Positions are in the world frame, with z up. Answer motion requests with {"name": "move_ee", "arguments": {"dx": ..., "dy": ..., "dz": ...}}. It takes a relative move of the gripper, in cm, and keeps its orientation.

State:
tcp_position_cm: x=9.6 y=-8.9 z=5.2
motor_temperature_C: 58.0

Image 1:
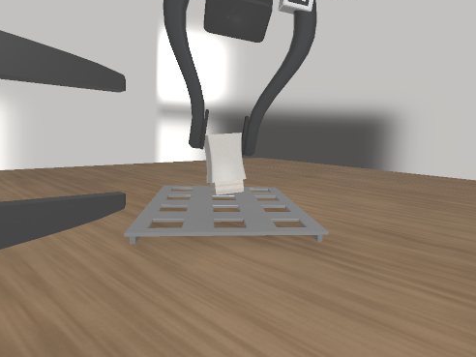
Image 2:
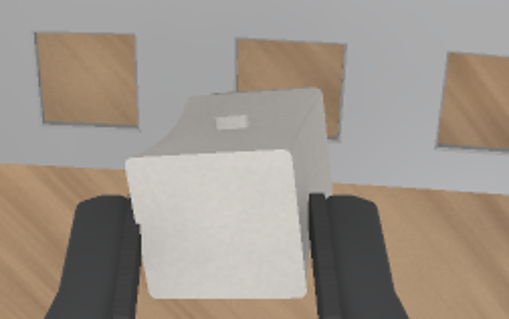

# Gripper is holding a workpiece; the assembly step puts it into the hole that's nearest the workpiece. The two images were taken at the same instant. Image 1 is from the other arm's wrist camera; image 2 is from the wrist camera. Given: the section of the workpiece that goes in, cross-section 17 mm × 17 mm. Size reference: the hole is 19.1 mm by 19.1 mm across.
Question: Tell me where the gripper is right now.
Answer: x=9.6 y=-8.9 z=5.2
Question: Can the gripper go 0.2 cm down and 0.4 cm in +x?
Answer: {"name": "move_ee", "arguments": {"dx": 0.4, "dy": 0.0, "dz": -0.2}}
